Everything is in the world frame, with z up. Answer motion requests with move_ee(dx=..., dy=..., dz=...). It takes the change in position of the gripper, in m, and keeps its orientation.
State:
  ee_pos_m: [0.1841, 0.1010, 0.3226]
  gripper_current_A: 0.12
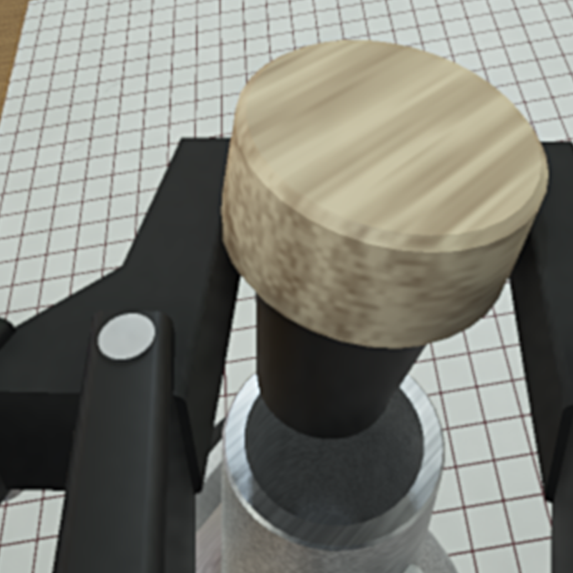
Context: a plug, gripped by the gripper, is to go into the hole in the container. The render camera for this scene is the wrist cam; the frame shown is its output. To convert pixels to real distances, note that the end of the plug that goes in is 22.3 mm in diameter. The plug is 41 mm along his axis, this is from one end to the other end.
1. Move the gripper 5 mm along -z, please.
move_ee(dx=0.0000, dy=0.0000, dz=-0.0050)
